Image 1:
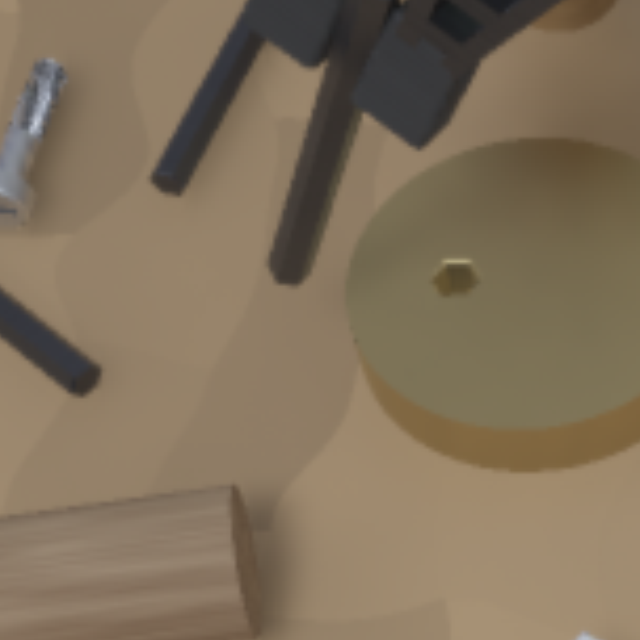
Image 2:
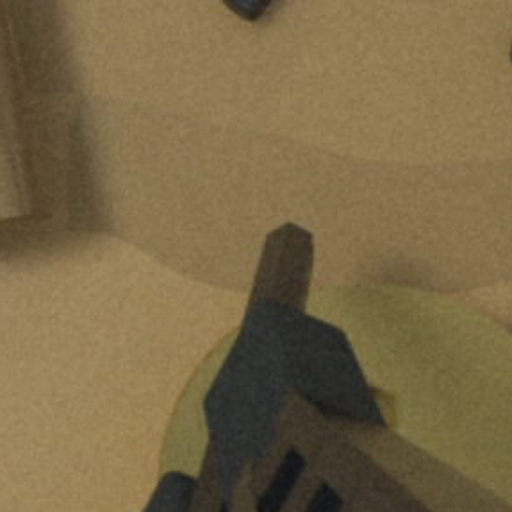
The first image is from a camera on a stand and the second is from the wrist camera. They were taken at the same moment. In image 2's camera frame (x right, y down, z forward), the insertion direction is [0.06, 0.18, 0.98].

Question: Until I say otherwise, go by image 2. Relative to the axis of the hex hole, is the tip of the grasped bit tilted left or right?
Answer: Right
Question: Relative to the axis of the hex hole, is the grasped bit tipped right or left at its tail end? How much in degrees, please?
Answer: Left, 10°
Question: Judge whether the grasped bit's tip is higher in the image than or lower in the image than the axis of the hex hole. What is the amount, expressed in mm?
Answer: Higher, 18.4 mm
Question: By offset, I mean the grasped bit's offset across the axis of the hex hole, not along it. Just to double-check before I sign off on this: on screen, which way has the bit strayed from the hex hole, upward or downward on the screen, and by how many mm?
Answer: Upward, 18.4 mm
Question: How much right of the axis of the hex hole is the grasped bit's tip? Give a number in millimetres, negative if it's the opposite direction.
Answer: -10.3
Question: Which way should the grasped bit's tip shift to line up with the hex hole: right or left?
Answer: Right
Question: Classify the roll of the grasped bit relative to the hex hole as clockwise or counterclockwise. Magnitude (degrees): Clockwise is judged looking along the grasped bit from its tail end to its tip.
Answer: Clockwise, 1°
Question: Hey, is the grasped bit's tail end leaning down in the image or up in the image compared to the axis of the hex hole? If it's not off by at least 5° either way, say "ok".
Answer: Down
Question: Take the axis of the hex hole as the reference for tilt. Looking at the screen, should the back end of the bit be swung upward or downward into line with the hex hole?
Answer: upward
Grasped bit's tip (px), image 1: [288, 269]
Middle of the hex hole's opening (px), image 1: [455, 277]
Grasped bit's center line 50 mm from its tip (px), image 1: [345, 88]
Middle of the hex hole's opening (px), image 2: [372, 413]
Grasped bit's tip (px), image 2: [290, 245]
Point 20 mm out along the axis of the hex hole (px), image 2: [403, 424]
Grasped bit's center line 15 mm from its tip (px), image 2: [280, 289]
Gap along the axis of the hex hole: 14.3 mm
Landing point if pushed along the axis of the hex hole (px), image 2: [277, 251]
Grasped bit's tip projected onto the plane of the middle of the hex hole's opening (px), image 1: [308, 334]
